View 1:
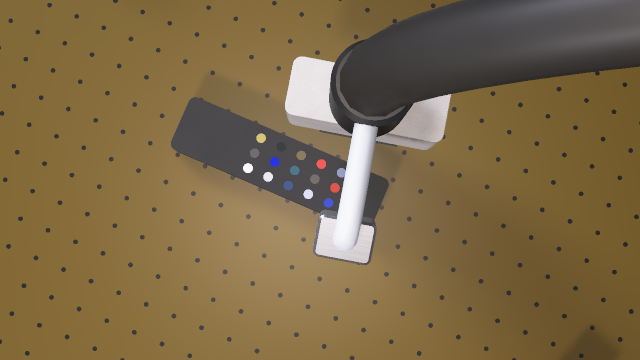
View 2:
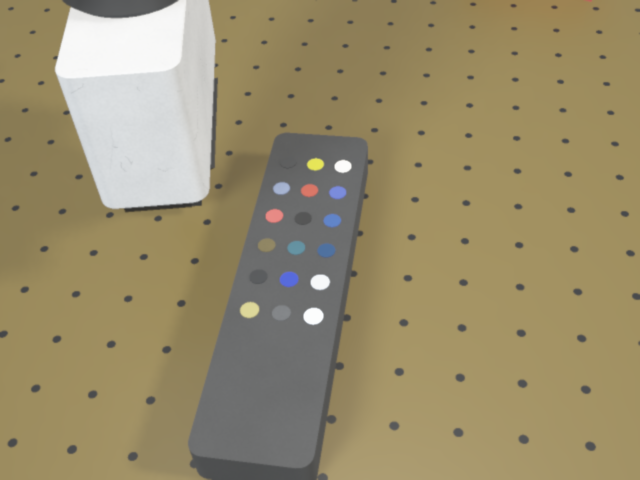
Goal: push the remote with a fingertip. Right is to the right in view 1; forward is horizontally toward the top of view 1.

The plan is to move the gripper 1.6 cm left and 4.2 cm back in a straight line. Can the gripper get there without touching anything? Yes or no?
No
